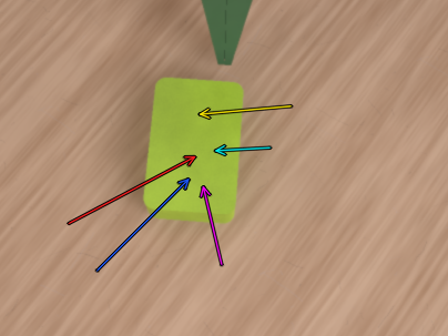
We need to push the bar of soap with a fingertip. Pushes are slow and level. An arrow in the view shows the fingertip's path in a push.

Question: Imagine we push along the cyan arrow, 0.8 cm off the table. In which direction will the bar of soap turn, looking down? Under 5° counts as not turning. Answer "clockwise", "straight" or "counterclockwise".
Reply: straight
